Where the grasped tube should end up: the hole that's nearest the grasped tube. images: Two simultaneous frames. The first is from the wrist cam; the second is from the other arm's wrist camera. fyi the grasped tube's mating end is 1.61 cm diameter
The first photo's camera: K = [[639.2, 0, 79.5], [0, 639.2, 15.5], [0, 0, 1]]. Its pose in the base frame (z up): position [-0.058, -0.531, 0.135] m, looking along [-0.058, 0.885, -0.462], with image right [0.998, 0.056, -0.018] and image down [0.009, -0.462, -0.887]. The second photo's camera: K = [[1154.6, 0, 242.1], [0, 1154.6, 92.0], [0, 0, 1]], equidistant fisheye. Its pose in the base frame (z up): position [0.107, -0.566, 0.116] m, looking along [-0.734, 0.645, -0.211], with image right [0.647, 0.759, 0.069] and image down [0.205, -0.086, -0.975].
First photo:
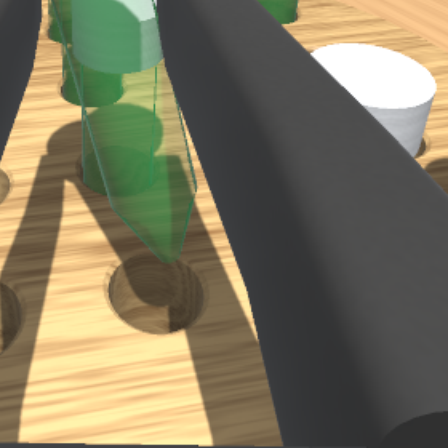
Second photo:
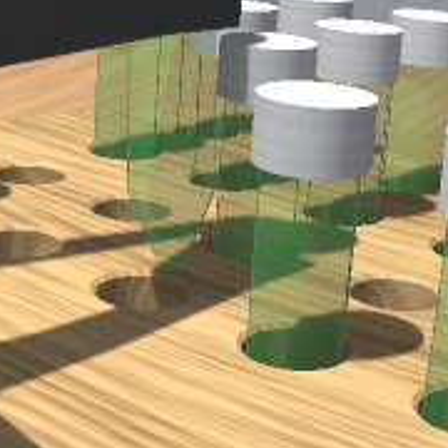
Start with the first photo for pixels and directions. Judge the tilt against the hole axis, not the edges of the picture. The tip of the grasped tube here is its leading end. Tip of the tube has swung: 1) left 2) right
2
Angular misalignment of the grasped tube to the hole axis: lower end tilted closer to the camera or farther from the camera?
closer
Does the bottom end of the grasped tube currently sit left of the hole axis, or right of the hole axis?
right
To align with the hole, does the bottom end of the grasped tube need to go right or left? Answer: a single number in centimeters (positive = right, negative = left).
-0.22
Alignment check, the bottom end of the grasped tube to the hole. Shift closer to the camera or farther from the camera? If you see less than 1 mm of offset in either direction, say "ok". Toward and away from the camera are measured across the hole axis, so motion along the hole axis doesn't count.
closer
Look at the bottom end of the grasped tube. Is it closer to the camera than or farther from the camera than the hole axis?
farther
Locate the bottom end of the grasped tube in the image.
(169, 255)
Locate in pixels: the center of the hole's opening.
(155, 287)
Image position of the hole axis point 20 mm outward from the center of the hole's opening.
(160, 206)
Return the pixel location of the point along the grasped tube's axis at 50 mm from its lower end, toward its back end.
(105, 9)
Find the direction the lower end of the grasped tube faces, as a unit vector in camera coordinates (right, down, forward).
[0.25, 0.91, 0.31]
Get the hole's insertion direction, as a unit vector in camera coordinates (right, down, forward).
[0.02, 0.89, 0.46]
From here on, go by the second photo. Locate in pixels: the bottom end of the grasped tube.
(170, 269)
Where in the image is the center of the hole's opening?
(143, 288)
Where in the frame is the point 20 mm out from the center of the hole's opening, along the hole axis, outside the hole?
(148, 184)
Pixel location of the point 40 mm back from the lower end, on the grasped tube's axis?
(172, 49)
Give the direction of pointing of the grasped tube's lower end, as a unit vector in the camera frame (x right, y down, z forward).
[-0.01, 1.00, -0.06]
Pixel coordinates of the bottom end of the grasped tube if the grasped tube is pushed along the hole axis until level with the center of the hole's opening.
(169, 289)
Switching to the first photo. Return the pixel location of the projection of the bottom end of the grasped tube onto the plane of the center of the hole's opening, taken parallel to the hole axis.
(168, 269)
